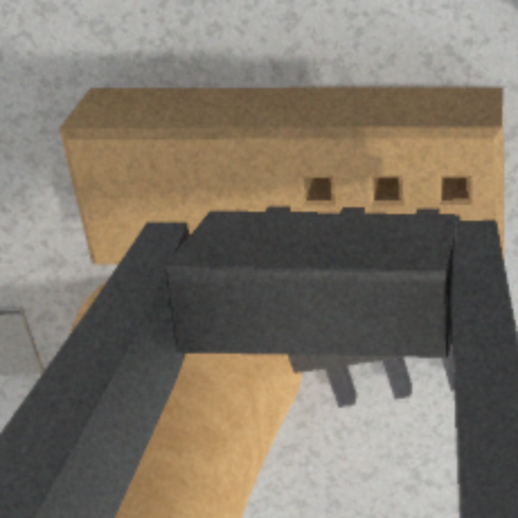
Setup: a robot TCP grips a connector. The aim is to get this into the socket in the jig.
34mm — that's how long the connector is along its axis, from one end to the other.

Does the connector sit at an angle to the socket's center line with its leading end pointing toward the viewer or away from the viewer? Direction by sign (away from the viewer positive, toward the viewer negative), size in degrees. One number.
7.9
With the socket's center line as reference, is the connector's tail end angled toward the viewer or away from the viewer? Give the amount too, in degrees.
7.9 degrees toward
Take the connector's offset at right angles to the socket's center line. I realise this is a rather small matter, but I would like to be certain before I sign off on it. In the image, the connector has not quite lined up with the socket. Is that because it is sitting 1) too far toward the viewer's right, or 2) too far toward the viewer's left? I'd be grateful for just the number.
2
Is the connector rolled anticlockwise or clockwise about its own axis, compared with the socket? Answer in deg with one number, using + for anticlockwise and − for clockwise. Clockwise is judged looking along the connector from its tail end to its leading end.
0.0
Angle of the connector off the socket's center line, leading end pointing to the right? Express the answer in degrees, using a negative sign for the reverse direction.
5.0
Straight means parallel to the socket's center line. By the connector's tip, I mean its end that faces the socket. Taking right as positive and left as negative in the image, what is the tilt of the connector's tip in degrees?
5.0°
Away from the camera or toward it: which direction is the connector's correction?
Away from the camera.
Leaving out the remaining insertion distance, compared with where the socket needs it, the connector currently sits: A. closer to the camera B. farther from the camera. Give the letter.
A
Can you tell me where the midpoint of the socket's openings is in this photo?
(385, 190)
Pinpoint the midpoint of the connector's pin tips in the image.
(354, 217)
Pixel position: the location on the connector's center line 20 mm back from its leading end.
(329, 269)
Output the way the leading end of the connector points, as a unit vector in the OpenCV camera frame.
[0.03, -0.39, 0.92]
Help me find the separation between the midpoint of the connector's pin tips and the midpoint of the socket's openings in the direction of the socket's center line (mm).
17
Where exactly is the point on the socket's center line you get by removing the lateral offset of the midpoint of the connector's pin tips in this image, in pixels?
(376, 240)
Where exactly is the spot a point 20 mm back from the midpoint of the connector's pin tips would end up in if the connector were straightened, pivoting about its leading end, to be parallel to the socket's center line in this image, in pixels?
(337, 288)
